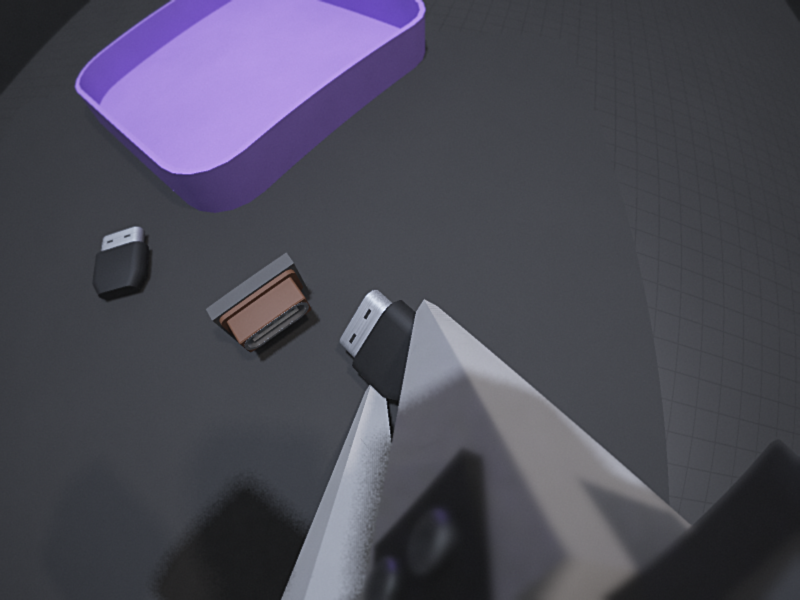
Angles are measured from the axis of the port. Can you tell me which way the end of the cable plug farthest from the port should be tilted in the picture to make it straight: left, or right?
Left
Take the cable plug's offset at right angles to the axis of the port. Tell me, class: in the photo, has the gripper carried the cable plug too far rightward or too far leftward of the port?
It has carried it too far rightward.
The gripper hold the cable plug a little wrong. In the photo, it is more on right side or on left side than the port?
Right side
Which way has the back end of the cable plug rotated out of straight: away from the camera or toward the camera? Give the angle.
Toward the camera, 4°
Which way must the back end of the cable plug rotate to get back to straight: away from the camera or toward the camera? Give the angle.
Away from the camera, 4°
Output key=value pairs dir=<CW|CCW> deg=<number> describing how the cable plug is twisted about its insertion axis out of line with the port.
dir=CCW deg=38
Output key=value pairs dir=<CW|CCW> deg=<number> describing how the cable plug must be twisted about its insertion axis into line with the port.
dir=CW deg=38
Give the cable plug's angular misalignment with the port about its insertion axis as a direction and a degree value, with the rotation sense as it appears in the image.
anticlockwise 38 deg
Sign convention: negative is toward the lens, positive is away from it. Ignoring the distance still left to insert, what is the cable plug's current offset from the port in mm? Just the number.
2.2
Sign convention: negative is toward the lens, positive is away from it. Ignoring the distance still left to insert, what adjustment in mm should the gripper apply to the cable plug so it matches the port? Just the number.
-2.2
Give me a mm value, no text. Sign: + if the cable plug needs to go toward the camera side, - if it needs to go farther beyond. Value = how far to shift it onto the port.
2.2
